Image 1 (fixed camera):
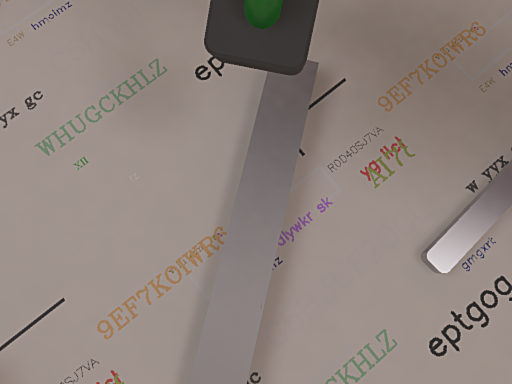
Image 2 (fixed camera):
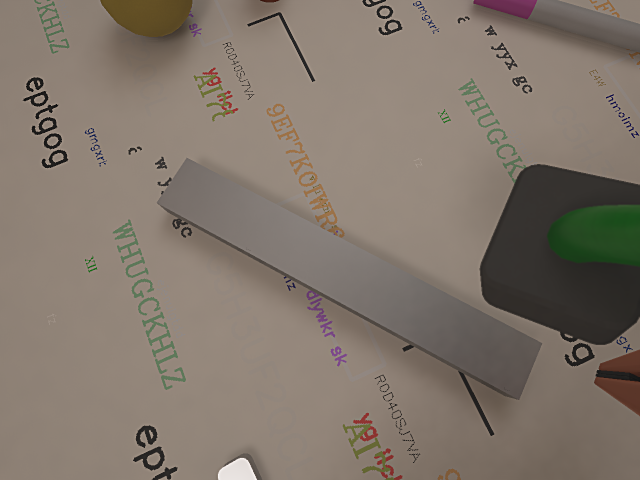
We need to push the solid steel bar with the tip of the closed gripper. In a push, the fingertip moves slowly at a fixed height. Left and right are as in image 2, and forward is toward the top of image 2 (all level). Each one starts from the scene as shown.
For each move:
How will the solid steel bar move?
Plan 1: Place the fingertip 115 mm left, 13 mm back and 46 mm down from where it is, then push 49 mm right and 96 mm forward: It slides, and turns counterclockwise by about 35° (seen from above).
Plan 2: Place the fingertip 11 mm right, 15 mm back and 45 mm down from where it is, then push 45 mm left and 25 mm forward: It slides along with almost no turn.
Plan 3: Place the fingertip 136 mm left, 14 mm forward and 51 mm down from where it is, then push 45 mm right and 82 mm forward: It slides, and turns counterclockwise by about 30° (seen from above).
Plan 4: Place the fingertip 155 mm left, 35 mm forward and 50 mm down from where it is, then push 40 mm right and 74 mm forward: It slides, and turns clockwise by about 35° (seen from above).
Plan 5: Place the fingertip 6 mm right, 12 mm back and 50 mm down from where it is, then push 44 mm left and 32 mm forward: It slides along with almost no turn.
